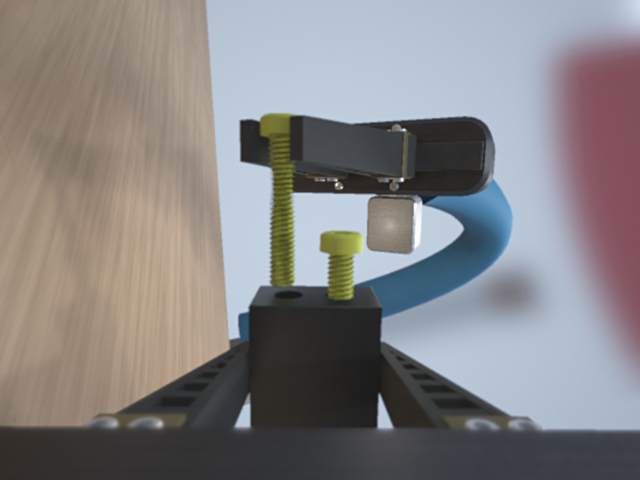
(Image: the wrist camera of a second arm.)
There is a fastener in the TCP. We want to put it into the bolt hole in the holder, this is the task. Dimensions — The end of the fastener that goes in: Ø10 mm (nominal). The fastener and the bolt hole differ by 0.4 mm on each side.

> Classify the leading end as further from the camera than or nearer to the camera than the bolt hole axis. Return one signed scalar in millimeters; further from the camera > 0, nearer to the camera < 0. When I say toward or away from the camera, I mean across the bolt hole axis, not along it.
6.5
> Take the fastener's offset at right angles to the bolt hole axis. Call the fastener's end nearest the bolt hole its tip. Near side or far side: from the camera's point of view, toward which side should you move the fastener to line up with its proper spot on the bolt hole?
Near side
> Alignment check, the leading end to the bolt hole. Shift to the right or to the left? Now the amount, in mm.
Right, 2.3 mm
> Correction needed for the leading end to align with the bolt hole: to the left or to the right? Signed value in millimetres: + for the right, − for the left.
2.3
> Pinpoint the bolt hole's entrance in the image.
(288, 294)
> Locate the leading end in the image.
(282, 283)
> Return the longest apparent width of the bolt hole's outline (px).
29 px
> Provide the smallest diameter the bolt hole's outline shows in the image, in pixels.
9 px
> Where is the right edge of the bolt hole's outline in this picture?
(303, 294)
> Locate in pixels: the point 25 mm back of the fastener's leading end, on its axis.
(282, 218)
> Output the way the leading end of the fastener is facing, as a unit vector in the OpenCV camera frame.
[-0.01, 0.99, 0.15]
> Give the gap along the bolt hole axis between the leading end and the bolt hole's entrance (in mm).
2.5 mm
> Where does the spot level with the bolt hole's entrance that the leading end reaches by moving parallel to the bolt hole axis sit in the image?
(282, 289)
